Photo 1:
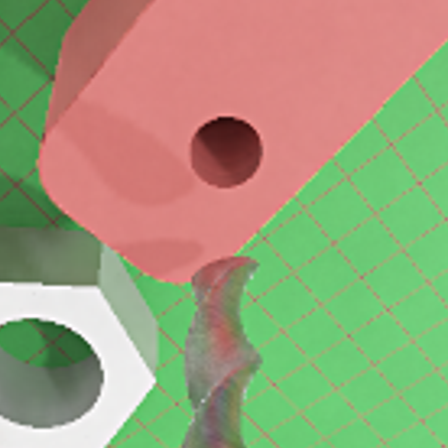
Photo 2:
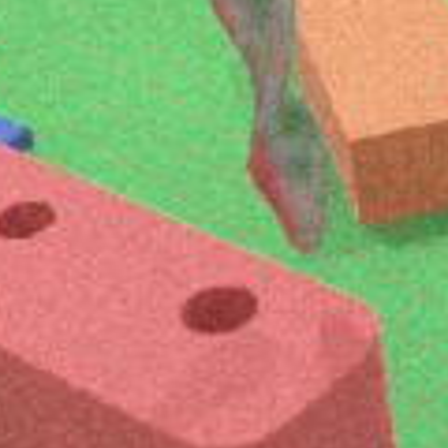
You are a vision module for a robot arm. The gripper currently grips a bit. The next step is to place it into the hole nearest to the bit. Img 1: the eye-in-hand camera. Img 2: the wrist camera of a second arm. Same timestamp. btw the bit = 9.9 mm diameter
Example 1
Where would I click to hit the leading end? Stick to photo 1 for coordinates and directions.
[224, 272]
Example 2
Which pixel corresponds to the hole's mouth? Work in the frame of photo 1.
[225, 153]
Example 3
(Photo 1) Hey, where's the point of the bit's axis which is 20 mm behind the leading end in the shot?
[223, 350]
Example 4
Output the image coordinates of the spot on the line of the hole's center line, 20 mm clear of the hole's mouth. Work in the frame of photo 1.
[230, 222]
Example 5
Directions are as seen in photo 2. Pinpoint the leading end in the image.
[301, 231]
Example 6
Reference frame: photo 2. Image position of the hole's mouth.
[219, 309]
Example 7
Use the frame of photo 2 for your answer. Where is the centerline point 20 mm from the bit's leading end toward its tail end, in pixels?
[274, 103]
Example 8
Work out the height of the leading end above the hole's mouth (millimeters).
11.3
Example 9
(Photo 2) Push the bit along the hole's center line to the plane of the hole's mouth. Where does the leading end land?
[312, 300]
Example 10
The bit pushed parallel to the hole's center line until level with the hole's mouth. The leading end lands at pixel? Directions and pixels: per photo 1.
[222, 233]
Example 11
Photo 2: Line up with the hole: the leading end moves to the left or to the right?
left
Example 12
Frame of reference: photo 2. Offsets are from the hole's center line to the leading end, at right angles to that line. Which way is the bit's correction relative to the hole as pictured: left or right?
Left
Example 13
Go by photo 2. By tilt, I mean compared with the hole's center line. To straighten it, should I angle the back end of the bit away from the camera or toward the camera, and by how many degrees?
Away from the camera, 2 degrees
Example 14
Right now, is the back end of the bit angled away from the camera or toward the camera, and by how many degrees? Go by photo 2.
Toward the camera, 2 degrees
